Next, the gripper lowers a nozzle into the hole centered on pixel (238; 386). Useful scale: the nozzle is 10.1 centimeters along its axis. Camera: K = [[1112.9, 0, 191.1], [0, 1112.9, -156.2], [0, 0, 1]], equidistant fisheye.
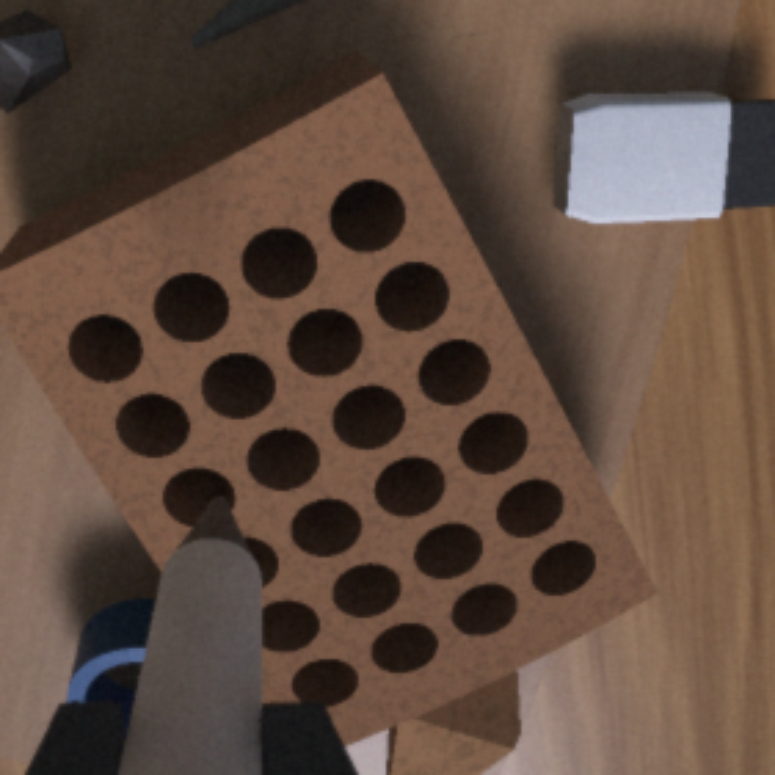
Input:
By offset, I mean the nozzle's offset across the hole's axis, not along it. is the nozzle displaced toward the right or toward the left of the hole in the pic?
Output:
toward the left
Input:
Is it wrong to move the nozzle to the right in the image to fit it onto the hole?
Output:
No
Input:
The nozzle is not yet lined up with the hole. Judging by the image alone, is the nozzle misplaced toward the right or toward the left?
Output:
Toward the left
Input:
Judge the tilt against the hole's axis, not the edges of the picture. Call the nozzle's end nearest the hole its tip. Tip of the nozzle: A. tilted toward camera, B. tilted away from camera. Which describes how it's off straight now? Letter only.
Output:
B
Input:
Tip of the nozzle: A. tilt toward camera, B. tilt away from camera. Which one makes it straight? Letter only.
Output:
A
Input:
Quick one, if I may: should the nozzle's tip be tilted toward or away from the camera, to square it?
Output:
Toward
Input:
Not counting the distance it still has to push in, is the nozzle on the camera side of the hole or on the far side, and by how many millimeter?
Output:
On the far side, 8.4 mm.
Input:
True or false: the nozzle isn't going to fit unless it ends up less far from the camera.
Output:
True
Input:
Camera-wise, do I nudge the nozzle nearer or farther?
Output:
nearer
